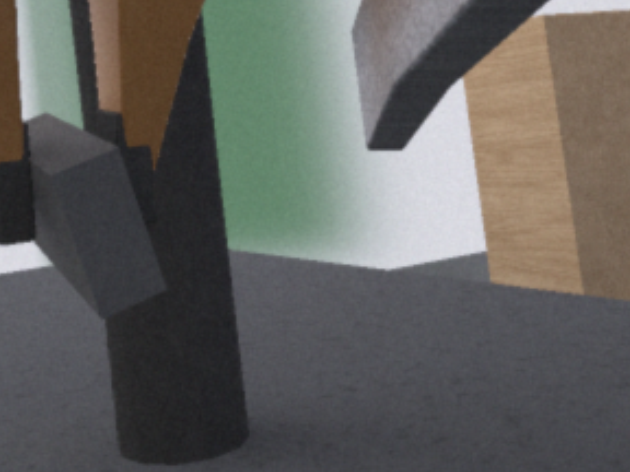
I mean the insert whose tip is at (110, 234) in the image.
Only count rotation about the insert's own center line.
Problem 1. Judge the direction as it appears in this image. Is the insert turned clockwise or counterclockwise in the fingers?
counterclockwise
